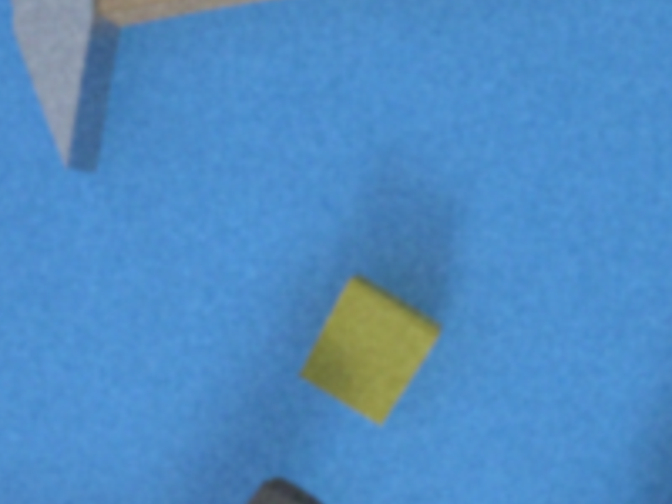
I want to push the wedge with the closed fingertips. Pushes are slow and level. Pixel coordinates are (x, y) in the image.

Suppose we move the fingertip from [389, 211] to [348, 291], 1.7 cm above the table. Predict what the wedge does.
It slides, and turns counterclockwise by about 25° (seen from above).
